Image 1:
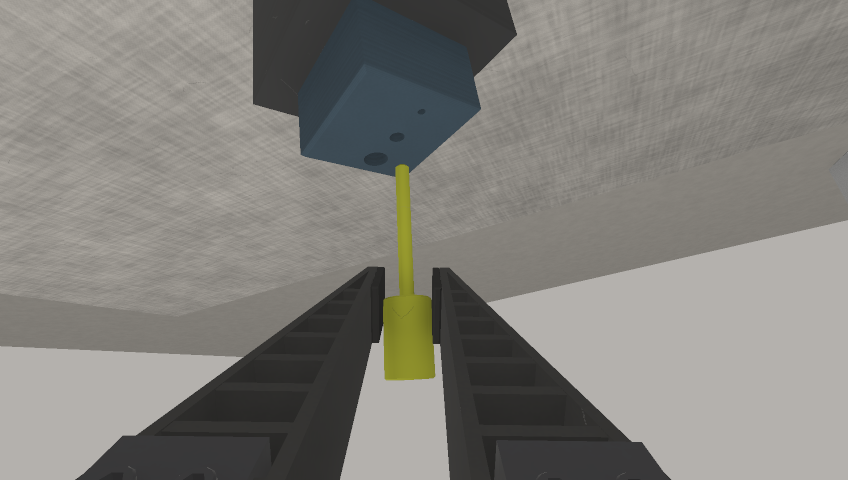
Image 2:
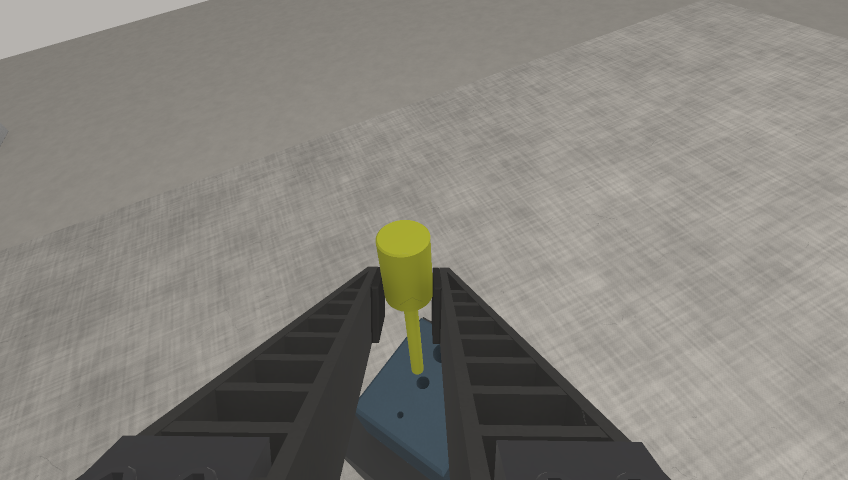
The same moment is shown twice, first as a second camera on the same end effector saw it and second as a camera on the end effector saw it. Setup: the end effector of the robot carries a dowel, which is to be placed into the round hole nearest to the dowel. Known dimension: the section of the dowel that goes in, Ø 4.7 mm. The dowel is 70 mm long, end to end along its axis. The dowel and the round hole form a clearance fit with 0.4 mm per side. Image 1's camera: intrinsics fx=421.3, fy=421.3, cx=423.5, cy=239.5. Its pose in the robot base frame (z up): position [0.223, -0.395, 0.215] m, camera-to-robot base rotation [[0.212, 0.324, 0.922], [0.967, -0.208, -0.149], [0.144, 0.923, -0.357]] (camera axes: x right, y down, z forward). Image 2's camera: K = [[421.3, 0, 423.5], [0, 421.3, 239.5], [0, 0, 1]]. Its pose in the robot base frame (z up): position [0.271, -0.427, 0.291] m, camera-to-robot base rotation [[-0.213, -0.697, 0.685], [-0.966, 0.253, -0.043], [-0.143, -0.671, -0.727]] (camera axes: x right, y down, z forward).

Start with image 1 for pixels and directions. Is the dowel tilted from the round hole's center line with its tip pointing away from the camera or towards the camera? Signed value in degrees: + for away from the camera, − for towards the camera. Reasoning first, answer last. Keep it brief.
If it were straight, the dowel would be seen about 59° from end-on
It's seen about 63° from end-on
Its rear end leans 63 - 59 = 4° away from the camera, so its tip points towards the camera
So: -4
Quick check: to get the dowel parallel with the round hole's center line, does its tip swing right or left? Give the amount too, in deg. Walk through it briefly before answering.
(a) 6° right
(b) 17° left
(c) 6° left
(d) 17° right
Tip at [402, 166]
50 mm back along its center line: [407, 310]
If it were straight, that would be at [422, 307]
The difference has a component of 15.7 px left
At about 3.24 px/mm, that's 15.7 / 3.24 = 4.8 mm
Its rear end leans asin(4.8 / 50) = 6° that way, so its tip points right
So: c
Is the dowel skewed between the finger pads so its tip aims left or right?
Left
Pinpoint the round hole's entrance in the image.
[397, 137]
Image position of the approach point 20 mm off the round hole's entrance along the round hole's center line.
[404, 186]
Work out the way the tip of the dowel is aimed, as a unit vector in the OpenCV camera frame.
[-0.05, -0.96, 0.29]
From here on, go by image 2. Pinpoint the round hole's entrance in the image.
[422, 382]
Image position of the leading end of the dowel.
[417, 369]
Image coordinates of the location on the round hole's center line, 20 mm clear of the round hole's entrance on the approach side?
[415, 360]
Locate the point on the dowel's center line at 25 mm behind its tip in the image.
[413, 332]
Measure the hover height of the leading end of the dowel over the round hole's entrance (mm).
12.1
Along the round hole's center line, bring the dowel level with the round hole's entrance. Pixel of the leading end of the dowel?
[422, 383]
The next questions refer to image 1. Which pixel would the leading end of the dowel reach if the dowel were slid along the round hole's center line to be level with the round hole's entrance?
[397, 136]
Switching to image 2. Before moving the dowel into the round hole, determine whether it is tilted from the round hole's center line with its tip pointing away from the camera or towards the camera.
Towards
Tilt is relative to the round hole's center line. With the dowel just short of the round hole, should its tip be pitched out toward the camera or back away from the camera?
Back away from the camera
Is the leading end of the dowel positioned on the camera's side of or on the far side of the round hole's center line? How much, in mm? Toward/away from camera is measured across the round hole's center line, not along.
0.1 mm to the camera's side
